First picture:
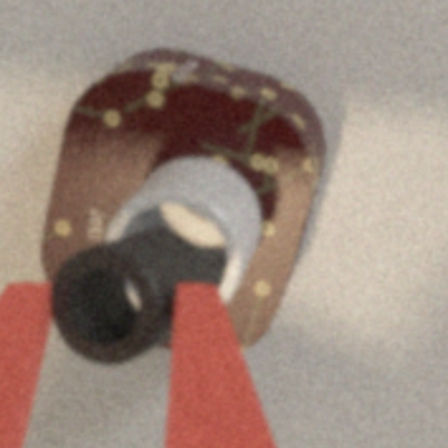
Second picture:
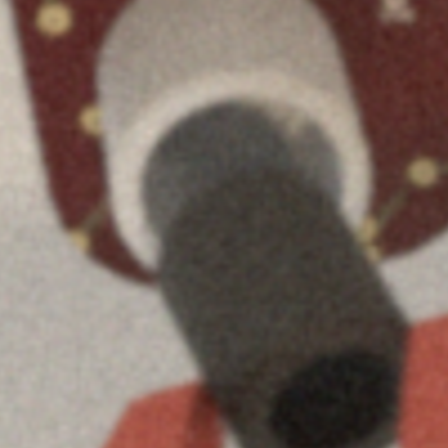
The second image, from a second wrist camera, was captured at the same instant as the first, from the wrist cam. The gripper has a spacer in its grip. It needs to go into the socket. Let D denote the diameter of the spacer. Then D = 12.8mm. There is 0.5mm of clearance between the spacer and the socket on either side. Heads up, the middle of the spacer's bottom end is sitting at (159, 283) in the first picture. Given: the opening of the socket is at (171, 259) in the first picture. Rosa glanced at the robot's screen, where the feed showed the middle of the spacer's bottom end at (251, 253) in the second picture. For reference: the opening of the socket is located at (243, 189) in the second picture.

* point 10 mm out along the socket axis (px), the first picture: (153, 286)
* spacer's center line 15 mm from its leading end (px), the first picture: (105, 305)
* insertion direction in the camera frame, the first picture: [0.17, -0.37, 0.91]
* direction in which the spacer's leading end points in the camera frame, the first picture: [0.33, -0.20, 0.92]
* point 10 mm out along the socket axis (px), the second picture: (259, 268)
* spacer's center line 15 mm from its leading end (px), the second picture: (331, 398)
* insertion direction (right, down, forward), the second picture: [-0.19, -0.58, 0.79]
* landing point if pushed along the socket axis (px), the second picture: (238, 189)
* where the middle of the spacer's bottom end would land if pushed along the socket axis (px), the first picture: (173, 260)
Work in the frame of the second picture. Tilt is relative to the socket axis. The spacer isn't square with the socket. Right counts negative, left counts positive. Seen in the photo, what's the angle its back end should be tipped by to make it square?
11.3°
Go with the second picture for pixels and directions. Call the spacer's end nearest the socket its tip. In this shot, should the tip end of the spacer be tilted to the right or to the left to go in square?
It should be tilted to the right.
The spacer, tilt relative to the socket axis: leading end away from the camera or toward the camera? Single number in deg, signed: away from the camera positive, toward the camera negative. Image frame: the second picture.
-7.3
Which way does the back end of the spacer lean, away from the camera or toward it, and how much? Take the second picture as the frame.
Away from the camera, 7.3 degrees.
